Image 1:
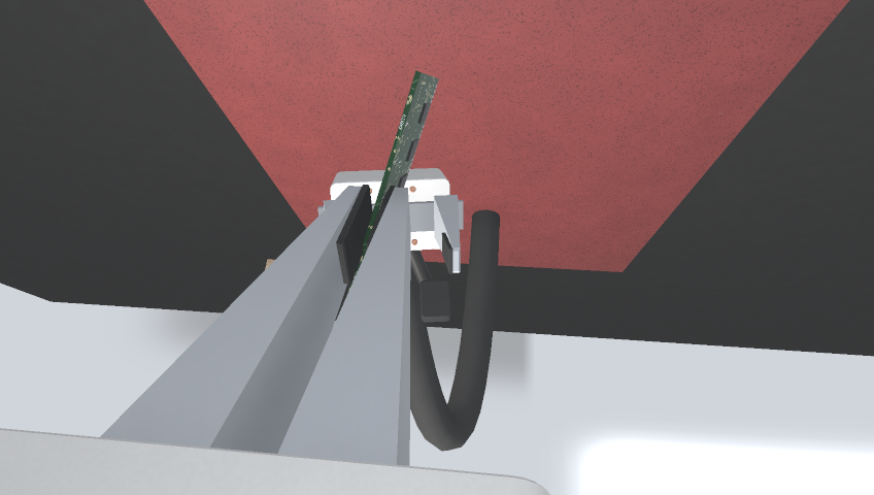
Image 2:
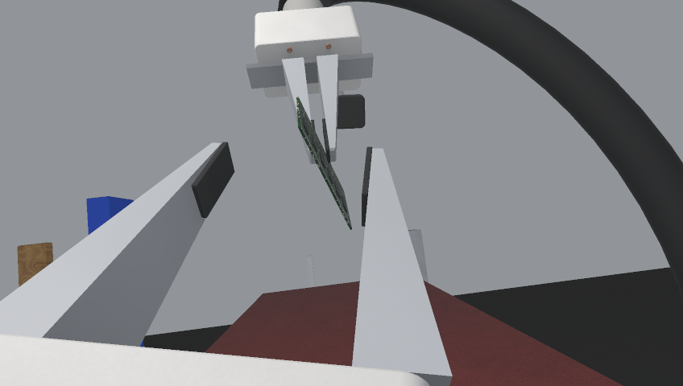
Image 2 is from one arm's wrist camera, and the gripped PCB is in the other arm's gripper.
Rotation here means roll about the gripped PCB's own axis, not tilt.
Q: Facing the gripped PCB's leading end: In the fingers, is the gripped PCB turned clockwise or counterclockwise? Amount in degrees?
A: counterclockwise, 18°
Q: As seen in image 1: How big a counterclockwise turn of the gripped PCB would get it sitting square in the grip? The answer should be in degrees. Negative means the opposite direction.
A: 18
